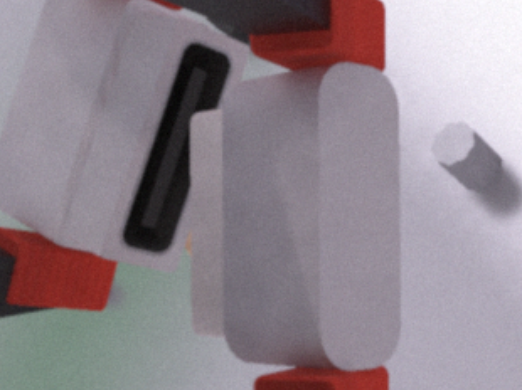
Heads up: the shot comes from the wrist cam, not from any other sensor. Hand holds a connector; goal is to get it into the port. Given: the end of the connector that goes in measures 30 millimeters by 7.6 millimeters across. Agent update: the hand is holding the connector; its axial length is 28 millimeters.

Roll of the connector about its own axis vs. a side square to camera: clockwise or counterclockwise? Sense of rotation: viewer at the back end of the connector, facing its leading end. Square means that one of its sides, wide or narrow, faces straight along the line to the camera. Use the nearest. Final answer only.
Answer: clockwise

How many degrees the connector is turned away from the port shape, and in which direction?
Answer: 11° counterclockwise

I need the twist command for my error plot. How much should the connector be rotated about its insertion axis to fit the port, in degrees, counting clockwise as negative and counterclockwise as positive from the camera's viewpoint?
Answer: -11°

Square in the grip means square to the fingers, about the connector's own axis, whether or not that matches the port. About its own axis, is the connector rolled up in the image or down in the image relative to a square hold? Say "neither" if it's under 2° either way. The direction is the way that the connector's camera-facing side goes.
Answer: neither

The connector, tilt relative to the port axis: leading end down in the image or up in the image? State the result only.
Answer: down

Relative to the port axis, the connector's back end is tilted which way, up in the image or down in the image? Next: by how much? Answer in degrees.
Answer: 17° up

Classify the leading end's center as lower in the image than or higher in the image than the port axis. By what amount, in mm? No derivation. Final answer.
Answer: 7.7 mm lower

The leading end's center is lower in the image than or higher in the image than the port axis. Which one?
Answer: lower

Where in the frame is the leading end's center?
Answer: (213, 224)

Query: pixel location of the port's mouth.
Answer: (177, 149)

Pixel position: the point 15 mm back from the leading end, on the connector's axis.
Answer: (286, 220)

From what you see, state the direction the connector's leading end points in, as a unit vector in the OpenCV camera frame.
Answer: [-0.74, 0.02, 0.67]

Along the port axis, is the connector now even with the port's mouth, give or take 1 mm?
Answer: no

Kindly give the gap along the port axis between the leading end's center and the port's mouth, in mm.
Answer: 13.8

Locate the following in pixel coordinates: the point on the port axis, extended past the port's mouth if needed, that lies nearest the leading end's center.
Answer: (231, 170)

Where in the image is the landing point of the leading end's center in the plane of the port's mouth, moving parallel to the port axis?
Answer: (160, 200)
